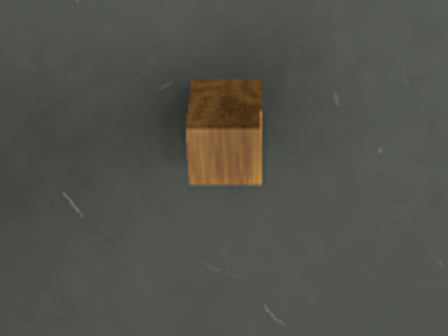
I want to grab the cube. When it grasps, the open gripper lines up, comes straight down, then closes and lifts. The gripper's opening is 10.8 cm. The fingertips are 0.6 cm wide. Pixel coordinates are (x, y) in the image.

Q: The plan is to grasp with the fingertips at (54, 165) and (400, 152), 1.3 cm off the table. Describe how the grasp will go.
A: It's held firmly, and lifts cleanly.
